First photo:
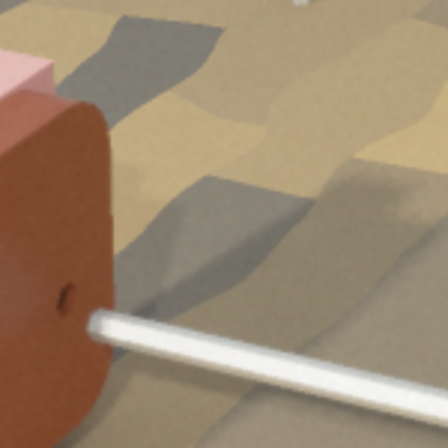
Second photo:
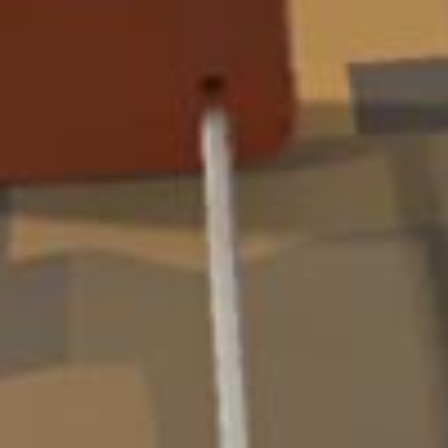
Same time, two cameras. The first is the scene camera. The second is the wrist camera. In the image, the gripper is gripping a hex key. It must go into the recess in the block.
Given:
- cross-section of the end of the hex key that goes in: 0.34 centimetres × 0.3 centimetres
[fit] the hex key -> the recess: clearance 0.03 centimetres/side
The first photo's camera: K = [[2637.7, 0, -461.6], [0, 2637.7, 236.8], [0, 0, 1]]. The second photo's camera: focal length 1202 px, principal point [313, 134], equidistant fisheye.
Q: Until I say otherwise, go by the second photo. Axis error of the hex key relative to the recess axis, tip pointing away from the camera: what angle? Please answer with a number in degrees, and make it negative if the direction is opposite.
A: 0
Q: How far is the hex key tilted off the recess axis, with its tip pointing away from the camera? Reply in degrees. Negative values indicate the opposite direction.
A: 0
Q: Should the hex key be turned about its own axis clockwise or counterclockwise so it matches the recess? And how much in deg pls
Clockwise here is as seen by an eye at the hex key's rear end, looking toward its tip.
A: Hard to tell from this view: somewhere between 24° clockwise and 11° counterclockwise. I'd look again from closer, or from another side.
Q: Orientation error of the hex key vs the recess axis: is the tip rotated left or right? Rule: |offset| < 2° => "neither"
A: left
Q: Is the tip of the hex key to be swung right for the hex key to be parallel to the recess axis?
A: yes
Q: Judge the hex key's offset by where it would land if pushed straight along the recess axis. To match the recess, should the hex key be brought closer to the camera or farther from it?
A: Closer
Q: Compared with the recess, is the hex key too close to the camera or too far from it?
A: Too far
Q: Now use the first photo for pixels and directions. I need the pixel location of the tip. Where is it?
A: [93, 323]
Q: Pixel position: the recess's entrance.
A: [67, 299]
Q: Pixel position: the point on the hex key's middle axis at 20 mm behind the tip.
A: [269, 366]
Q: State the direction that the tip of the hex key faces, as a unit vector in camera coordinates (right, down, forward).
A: [-0.78, -0.20, 0.60]
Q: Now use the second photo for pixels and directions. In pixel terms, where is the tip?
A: [216, 116]
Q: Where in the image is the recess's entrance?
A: [213, 86]
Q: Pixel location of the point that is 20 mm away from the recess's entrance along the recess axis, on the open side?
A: [210, 216]
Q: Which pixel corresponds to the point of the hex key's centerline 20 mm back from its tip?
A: [224, 248]
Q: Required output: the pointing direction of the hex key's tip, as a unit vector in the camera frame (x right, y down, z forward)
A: [-0.10, -0.77, 0.63]
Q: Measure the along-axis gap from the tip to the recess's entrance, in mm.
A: 3.1
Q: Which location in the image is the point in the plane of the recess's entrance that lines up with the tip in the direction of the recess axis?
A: [216, 98]
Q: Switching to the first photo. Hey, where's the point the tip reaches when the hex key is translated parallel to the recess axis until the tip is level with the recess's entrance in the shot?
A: [68, 316]
